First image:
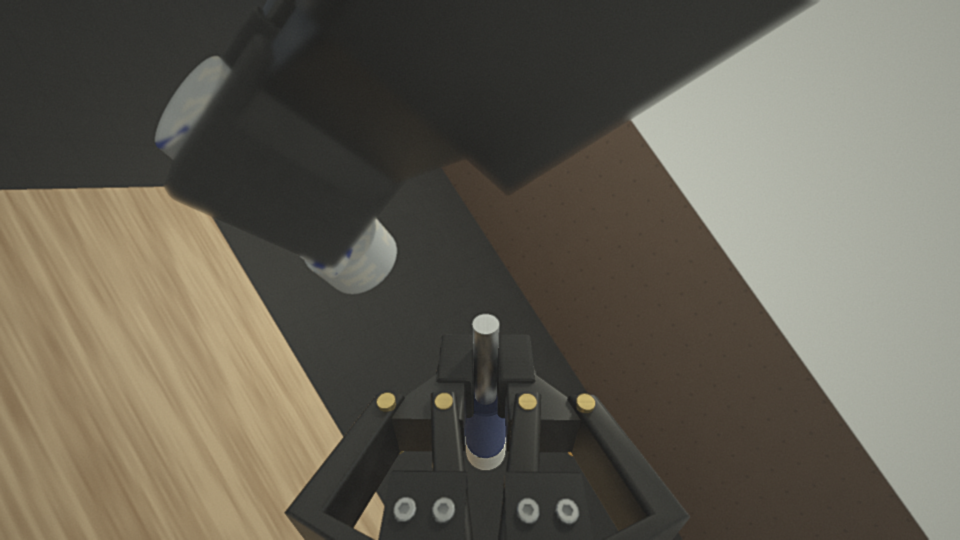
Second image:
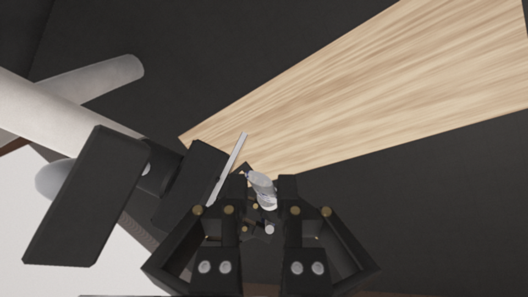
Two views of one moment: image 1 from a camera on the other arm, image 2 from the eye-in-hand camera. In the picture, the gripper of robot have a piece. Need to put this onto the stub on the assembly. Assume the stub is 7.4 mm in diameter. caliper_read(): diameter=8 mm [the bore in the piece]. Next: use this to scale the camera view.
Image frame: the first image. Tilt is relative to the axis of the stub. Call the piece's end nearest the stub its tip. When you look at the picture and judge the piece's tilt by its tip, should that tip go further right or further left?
The tip should go further left.

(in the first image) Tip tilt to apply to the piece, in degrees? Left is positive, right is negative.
+19°

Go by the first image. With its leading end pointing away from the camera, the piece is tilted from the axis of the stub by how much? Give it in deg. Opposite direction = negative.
18

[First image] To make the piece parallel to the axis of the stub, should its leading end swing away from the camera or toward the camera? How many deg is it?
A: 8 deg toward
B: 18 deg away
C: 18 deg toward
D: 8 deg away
C

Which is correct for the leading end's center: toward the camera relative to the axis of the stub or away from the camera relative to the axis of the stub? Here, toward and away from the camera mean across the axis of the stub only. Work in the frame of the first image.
Toward
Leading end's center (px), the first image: (363, 260)
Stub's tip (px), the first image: (485, 323)
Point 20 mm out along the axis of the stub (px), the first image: (485, 268)
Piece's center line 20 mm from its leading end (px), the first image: (298, 199)
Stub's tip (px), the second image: (269, 229)
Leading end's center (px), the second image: (269, 199)
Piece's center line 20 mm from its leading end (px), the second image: (264, 190)
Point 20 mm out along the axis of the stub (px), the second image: (270, 236)
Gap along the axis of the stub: 32.5 mm
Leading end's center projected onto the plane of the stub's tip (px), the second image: (268, 195)
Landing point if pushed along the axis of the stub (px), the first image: (388, 360)

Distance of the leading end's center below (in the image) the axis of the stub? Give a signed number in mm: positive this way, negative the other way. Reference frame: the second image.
-28.1

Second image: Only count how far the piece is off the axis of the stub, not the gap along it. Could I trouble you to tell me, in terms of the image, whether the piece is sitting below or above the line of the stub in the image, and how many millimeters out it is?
Above, 28.1 mm
